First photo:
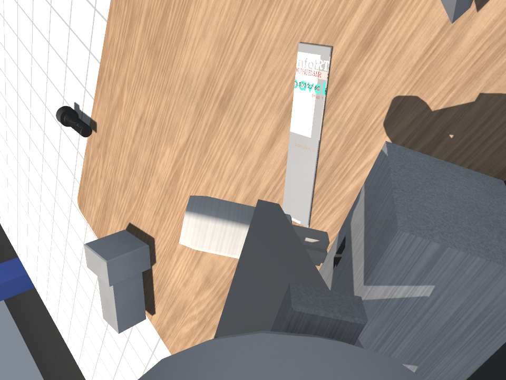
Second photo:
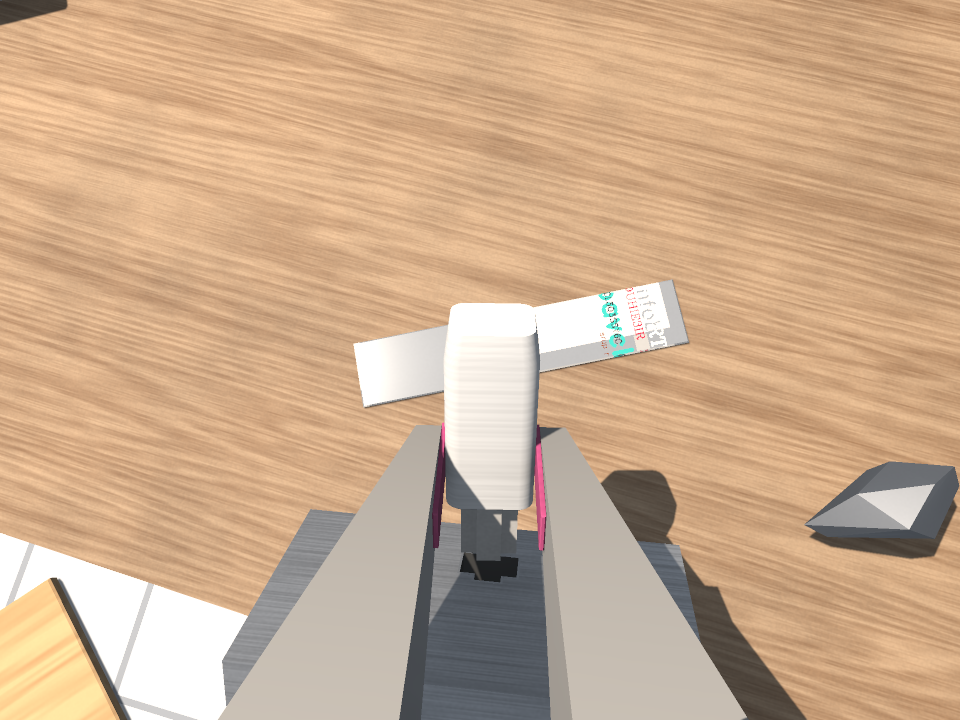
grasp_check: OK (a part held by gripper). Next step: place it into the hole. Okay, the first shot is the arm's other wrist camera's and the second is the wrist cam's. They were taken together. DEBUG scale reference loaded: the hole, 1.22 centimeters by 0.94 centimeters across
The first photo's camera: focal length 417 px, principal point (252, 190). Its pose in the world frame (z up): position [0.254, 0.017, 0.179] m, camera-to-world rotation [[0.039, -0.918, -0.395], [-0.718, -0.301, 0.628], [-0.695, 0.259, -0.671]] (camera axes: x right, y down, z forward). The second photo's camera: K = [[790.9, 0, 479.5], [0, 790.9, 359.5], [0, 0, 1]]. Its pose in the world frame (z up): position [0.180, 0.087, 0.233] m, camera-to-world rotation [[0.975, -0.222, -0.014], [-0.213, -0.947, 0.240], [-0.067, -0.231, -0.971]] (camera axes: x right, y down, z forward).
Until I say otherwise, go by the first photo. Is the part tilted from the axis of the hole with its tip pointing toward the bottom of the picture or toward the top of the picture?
up
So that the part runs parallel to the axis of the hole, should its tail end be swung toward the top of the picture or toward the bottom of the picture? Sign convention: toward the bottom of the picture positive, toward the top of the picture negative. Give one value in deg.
-6.6
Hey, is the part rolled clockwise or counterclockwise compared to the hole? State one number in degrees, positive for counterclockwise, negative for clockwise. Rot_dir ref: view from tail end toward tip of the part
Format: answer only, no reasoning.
5.3
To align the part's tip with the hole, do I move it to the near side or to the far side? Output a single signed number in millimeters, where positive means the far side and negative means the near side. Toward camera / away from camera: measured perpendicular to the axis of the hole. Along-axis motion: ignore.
0.3
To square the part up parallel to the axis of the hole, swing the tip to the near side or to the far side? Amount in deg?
near side, 6.6°
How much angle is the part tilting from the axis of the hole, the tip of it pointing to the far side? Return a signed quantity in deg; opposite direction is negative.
6.6
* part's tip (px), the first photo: (323, 249)
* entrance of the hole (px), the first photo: (339, 252)
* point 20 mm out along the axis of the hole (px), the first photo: (289, 235)
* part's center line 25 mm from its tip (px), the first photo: (260, 235)
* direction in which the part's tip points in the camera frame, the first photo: [0.97, 0.22, 0.10]
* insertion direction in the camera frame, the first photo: [0.95, 0.32, -0.02]
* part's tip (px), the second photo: (488, 542)
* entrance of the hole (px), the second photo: (489, 564)
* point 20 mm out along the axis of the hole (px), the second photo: (494, 484)
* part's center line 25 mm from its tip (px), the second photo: (490, 448)
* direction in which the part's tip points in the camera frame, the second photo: [-0.01, 0.86, 0.50]
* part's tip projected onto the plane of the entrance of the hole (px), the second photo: (487, 566)
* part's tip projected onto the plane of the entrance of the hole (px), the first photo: (338, 254)
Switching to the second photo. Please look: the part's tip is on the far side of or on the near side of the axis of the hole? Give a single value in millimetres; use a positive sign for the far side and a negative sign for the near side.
-0.7
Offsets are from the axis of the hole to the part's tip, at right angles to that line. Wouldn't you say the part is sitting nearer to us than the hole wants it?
Yes
